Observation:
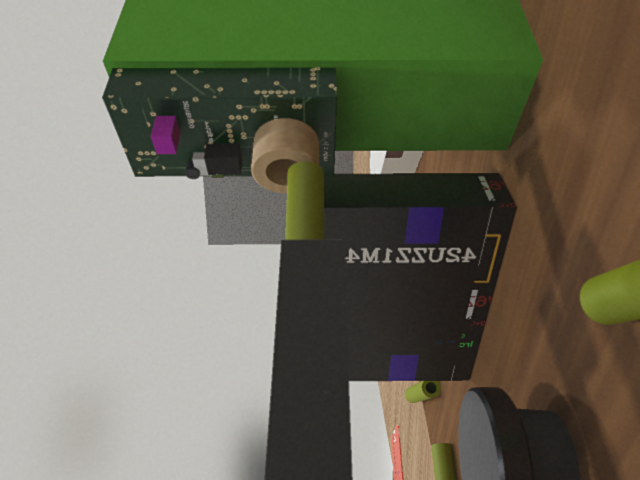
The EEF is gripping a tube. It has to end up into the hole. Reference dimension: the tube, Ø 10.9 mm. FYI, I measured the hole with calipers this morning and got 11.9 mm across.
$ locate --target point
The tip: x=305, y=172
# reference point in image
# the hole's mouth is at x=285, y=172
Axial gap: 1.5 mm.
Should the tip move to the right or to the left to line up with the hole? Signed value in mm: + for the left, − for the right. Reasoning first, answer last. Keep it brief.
Tip at x=305, y=172, hole at x=285, y=172
Gap along the axis ≈ 1.5 mm
Pushed straight in, it lands at x=305, y=169
Its miss has a component of 20.6 px to the right
Scale that way ≈ 3.31 px/mm
Offset = 20.6 / 3.31 = 6.2 mm
So: 6.2
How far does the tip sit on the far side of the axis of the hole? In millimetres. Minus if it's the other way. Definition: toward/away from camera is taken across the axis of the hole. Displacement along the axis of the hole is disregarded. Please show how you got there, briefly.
Tip at x=305, y=172, hole at x=285, y=172
Gap along the axis ≈ 1.5 mm
Pushed straight in, it lands at x=305, y=169
Its miss has a component of 4.2 px nearer to the camera
Scale that way ≈ 2.26 px/mm
Offset = 4.2 / 2.26 = 1.9 mm
So: -1.9
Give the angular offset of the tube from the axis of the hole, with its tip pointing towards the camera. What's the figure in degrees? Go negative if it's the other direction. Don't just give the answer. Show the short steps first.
If it were straight, the tube would be seen about 47° from end-on
It's seen about 53° from end-on
Its rear end leans 53 - 47 = 6° further from the camera, so its tip points nearer to the camera
So: 6
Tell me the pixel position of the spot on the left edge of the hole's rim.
x=265, y=171
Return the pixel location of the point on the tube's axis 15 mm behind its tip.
x=305, y=214
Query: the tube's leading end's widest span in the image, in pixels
36
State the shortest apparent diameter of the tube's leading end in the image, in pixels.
22
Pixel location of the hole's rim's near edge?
x=285, y=158
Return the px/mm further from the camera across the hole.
2.2
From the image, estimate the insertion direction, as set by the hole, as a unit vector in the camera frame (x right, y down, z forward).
[-0.01, -0.81, 0.59]
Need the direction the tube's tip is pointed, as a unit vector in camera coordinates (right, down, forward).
[0.00, -0.86, 0.51]
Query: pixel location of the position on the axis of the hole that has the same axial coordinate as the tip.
x=285, y=176
